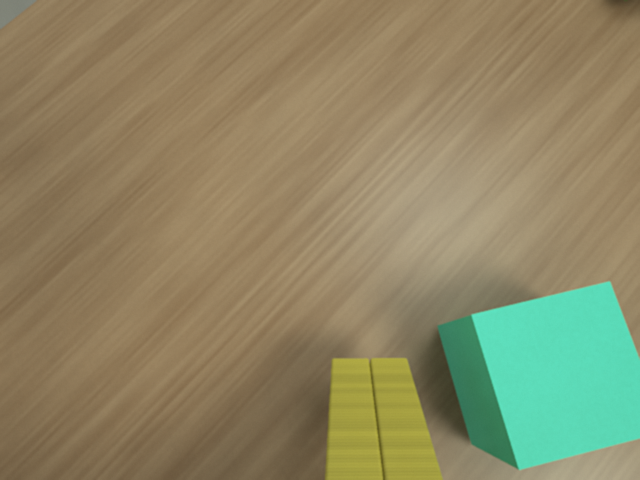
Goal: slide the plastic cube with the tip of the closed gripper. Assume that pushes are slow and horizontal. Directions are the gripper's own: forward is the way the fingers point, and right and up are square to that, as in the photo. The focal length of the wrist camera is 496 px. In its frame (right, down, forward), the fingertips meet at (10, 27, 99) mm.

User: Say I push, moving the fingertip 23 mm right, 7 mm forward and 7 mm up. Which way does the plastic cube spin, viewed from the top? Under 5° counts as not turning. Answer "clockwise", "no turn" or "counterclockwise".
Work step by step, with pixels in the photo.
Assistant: The push goes from (368, 376) to (479, 327).
In the photo, it goes mostly right.
The center of mass is at (534, 370).
The push's line passes above the center of mass.
Pushing right, above the center of mass, turns it clockwise.
Answer: clockwise
